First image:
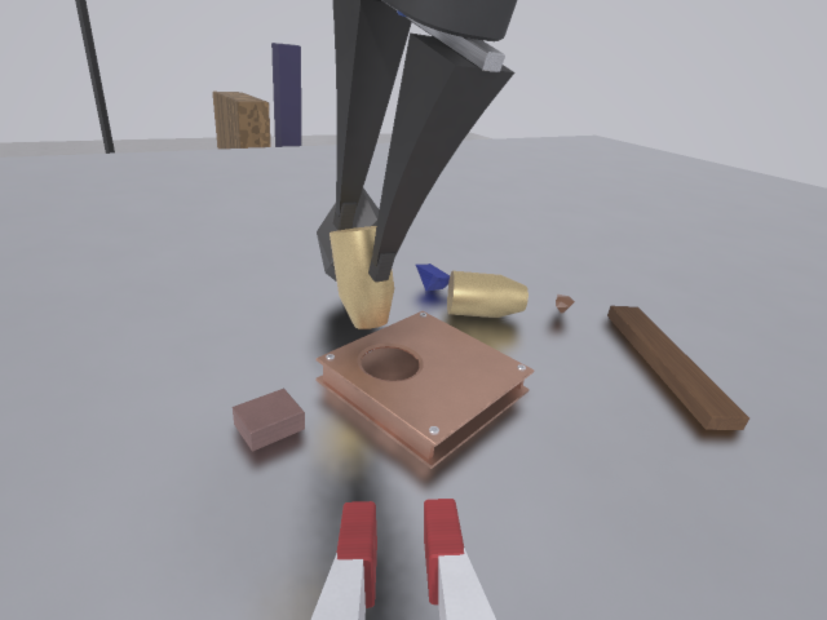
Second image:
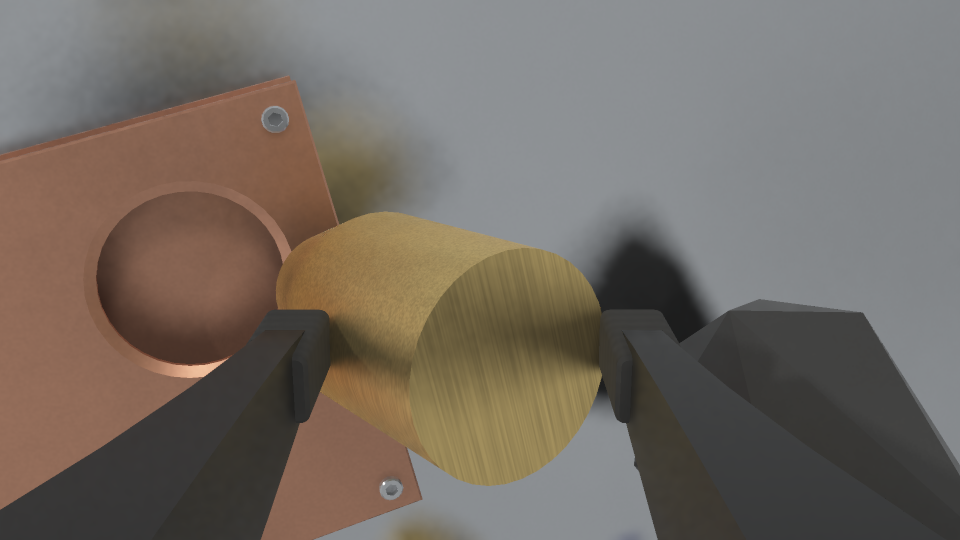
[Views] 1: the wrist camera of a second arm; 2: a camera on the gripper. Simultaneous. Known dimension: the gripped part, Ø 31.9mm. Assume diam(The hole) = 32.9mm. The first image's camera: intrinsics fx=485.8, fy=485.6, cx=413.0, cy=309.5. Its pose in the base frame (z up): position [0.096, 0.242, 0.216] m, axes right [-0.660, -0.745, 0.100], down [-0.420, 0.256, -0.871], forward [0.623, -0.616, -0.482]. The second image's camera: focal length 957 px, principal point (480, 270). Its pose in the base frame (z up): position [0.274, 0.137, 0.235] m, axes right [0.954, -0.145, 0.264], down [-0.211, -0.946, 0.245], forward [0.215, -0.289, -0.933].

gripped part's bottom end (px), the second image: (326, 287)
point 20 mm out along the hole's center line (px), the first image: (393, 330)
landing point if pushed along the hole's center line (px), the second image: (319, 271)
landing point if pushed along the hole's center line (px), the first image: (370, 340)

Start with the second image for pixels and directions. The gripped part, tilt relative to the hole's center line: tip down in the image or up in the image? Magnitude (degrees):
down, 2°
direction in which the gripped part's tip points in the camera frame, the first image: [0.11, 0.97, 0.23]
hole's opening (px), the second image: (192, 281)
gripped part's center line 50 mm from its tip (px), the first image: (359, 237)
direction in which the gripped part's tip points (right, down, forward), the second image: [-0.57, -0.18, 0.80]
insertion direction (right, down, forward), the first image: [-0.10, 0.87, 0.48]
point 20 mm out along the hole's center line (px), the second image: (190, 313)
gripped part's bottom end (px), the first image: (371, 324)
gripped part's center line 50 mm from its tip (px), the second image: (493, 359)
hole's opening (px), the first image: (390, 361)

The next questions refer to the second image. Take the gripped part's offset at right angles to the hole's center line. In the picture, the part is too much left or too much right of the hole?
Too much right

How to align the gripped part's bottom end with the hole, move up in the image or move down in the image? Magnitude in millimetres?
down, 0.4 mm

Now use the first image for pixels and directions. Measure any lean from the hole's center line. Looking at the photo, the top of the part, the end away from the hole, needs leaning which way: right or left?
right

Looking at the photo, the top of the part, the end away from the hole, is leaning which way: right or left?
left
